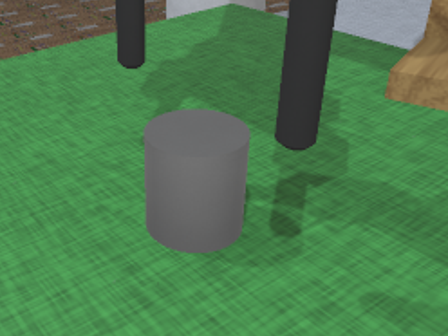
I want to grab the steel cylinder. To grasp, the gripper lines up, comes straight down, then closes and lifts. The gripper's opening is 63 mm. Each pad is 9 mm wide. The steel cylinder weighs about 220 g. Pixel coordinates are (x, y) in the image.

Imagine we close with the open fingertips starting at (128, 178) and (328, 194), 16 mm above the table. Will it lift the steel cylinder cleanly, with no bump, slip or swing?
Yes
